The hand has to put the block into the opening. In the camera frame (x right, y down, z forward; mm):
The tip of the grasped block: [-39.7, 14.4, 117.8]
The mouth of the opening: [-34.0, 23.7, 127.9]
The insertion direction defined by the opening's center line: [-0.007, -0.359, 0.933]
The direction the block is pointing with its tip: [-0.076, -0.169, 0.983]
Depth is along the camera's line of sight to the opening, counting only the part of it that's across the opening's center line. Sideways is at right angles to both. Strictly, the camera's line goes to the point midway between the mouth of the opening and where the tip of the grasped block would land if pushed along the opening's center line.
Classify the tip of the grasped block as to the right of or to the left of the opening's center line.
left
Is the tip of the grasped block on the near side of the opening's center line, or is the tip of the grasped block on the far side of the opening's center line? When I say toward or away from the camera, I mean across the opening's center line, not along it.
near side
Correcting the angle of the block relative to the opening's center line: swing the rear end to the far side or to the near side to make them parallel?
far side
